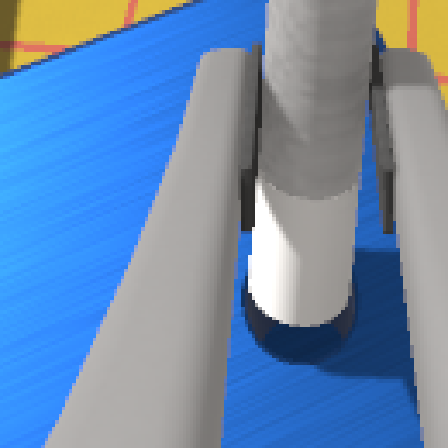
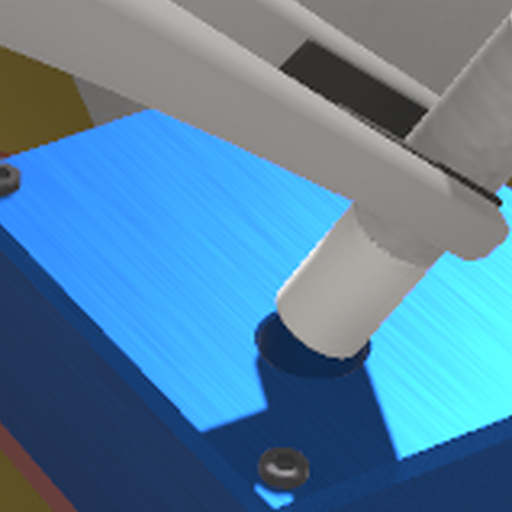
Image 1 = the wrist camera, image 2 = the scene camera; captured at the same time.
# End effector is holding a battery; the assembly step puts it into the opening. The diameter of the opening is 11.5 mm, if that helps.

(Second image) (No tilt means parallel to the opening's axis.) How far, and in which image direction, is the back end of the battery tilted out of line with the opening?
28° to the right
